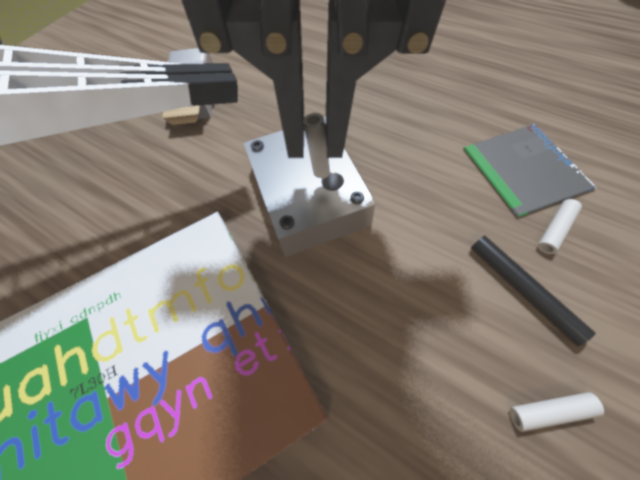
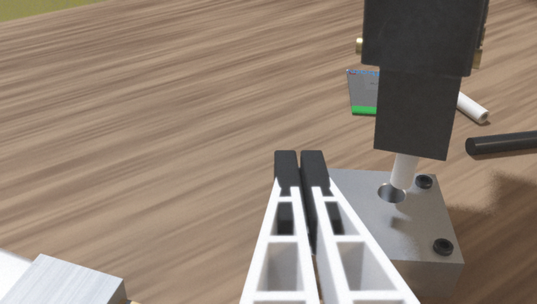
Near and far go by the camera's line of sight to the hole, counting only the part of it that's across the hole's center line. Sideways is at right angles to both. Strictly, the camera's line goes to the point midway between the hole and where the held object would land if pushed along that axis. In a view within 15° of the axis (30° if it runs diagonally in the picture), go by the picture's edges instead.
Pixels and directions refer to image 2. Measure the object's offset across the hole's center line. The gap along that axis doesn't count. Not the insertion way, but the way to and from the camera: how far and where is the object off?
4 mm too close to the camera
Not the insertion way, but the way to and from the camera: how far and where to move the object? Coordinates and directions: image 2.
4 mm farther from the camera
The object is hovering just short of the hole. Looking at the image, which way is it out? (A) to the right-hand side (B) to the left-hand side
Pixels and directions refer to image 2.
A
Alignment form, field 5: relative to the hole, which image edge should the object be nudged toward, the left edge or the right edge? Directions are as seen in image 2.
Left edge
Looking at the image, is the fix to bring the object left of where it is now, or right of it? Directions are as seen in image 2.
The fix is to bring it left.
